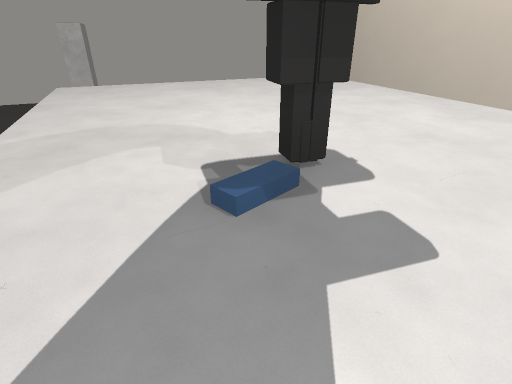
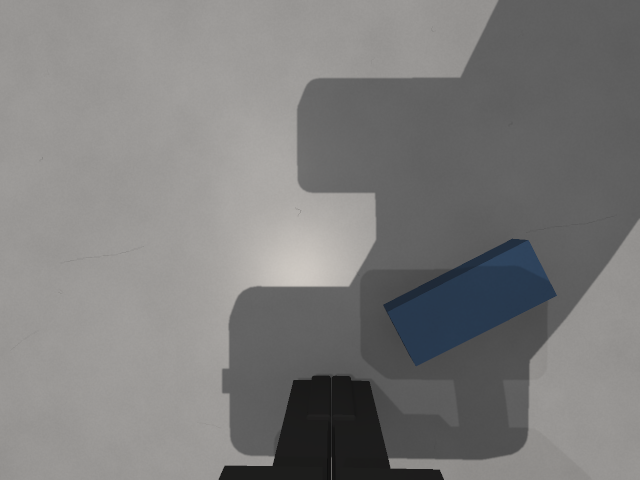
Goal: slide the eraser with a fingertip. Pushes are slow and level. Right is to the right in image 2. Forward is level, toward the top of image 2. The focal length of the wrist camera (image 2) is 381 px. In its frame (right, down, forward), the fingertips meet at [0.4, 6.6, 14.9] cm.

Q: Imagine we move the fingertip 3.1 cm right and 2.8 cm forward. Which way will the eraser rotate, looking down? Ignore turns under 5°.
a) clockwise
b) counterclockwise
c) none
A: c

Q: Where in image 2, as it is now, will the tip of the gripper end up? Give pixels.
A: [411, 340]
